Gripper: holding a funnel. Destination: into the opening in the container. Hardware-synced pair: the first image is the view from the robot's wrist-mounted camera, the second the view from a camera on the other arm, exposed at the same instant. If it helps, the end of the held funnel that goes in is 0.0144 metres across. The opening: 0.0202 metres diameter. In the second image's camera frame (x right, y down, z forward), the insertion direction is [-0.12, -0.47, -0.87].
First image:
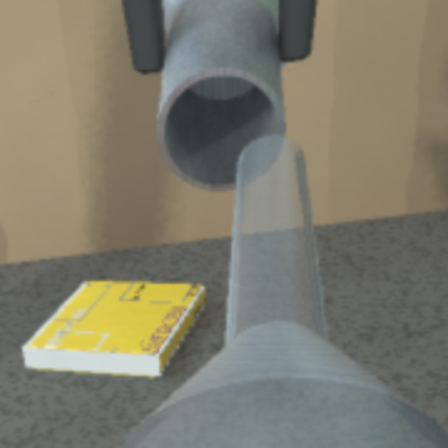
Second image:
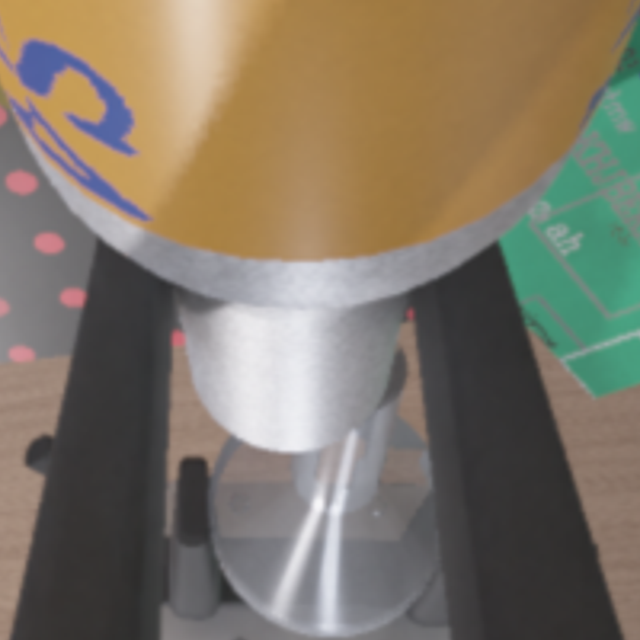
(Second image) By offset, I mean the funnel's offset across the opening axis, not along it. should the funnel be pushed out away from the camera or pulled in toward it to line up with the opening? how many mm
pulled in toward the camera, 3 mm
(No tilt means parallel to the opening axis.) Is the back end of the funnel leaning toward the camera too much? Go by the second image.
No
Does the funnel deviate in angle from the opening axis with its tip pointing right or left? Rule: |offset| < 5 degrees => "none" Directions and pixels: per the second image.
none
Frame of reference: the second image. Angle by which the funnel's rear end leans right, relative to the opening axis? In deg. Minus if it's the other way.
-1
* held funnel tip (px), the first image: [271, 166]
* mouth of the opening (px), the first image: [220, 132]
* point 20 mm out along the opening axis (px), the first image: [220, 192]
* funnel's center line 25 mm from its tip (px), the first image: [273, 254]
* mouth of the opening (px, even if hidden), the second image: [289, 354]
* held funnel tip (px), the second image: [359, 366]
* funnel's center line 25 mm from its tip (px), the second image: [345, 424]
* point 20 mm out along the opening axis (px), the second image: [288, 412]
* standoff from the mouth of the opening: 9 mm
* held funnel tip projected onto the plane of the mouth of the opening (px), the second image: [364, 337]
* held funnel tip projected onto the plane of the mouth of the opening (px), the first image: [269, 140]
